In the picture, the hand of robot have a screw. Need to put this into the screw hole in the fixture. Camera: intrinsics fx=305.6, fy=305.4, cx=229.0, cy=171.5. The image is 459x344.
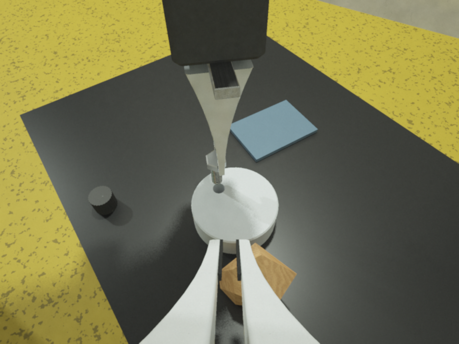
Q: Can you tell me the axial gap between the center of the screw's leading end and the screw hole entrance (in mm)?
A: 7.5 mm
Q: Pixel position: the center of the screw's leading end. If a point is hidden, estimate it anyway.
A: x=217, y=180
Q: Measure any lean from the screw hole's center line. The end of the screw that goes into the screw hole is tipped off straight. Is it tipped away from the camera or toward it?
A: away
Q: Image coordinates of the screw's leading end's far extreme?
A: x=216, y=175
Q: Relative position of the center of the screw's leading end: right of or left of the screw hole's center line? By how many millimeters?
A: left, 1.2 mm
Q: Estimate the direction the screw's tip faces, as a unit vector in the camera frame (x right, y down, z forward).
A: [-0.01, 0.49, 0.87]
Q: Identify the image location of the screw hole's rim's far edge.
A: x=218, y=183
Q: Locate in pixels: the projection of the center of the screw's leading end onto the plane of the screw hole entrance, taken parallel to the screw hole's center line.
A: x=217, y=184
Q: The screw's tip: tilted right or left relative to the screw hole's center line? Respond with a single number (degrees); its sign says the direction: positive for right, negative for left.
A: 0
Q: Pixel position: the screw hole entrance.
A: x=218, y=188
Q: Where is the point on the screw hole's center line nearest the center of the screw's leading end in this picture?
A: x=218, y=183
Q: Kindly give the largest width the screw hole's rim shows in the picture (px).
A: 12 px
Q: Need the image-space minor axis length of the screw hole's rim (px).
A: 10 px
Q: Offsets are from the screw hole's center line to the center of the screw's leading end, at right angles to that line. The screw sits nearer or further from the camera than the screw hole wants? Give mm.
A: Further, 4.4 mm.
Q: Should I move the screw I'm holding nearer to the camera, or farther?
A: I should move it nearer.
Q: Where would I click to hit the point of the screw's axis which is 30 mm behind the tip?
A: x=216, y=163
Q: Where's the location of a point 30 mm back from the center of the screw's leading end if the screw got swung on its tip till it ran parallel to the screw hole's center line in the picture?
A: x=215, y=160
